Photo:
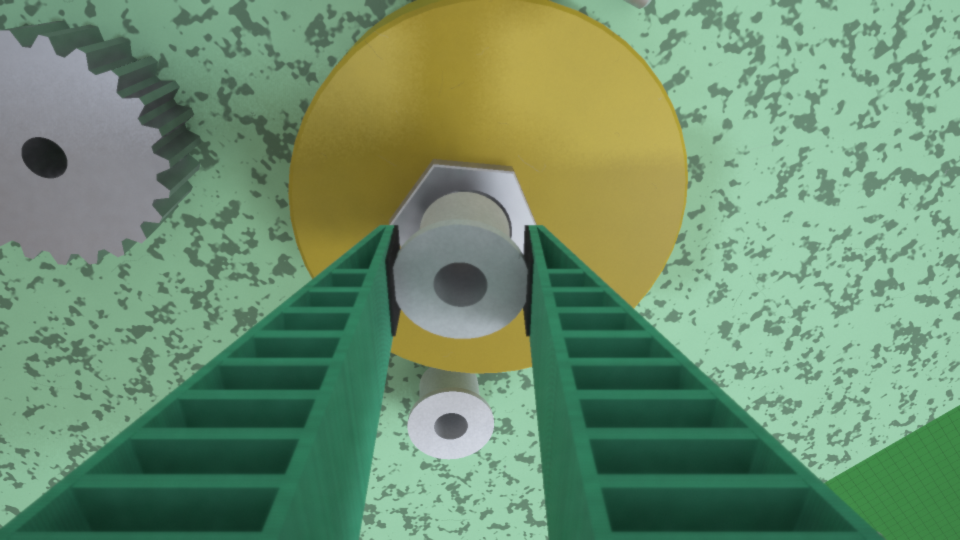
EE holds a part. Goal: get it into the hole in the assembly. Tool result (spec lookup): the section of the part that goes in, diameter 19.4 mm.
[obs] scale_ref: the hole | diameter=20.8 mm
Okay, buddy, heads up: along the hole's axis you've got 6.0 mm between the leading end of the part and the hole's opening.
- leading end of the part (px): (464, 232)
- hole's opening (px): (466, 233)
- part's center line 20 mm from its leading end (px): (460, 284)
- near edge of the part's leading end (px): (458, 192)
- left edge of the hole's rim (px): (421, 239)
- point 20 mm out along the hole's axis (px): (472, 273)
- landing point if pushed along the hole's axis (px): (463, 221)
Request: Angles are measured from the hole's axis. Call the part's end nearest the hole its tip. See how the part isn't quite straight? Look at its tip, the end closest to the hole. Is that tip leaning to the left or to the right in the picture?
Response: Right
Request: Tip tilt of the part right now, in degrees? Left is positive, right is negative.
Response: -6°
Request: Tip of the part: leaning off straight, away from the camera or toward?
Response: Toward
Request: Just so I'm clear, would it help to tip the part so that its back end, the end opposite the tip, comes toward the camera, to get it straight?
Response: Yes
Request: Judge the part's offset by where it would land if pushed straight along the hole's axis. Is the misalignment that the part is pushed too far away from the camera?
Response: No
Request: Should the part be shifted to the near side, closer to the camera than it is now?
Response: No
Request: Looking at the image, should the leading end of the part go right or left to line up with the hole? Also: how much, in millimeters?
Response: right, 0.4 mm
